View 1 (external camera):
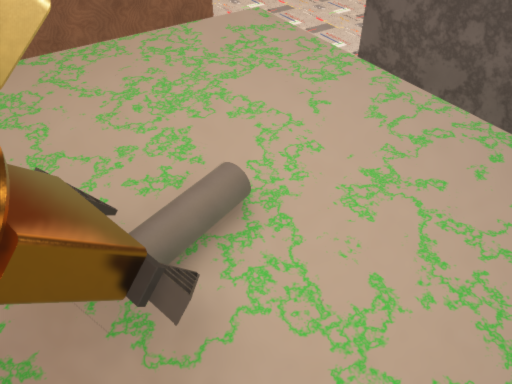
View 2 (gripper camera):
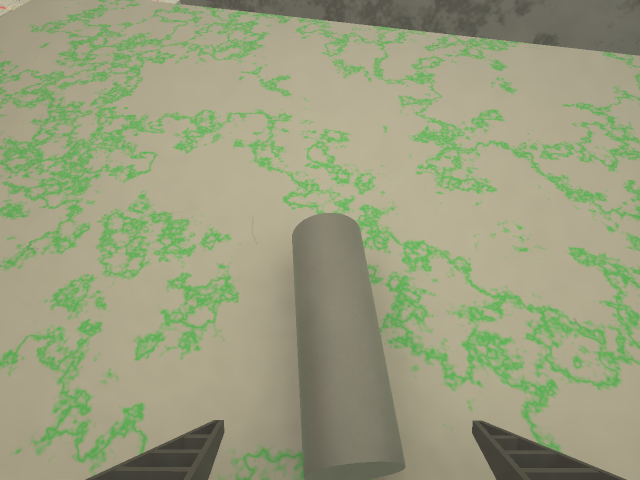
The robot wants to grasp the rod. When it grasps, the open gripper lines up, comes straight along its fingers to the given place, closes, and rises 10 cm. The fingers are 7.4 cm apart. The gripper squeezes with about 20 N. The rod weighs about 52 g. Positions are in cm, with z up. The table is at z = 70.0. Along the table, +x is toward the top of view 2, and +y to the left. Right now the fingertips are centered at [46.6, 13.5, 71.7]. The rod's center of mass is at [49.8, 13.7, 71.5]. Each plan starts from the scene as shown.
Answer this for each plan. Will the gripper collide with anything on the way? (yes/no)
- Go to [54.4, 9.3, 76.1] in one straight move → no
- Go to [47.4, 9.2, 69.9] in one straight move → yes
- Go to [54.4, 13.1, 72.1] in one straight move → no
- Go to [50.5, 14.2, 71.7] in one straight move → no
